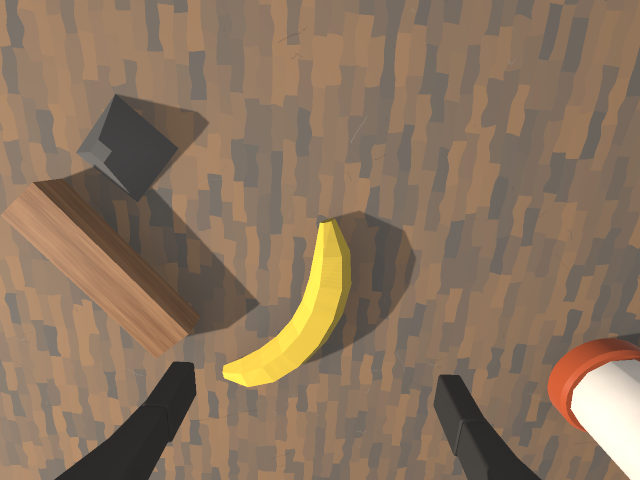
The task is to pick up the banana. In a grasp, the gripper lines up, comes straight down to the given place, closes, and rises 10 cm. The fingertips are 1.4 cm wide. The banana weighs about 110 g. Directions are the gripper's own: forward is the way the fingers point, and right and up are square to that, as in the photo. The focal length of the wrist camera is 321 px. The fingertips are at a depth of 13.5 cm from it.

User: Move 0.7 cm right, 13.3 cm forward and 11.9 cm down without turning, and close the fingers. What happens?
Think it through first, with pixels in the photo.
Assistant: Open fingertips: (267, 385) and (376, 391)
Their height above the table: 0.8 cm
Way in: a finger hits the banana at (256, 383).
Answer: A finger hits the banana on the way in.
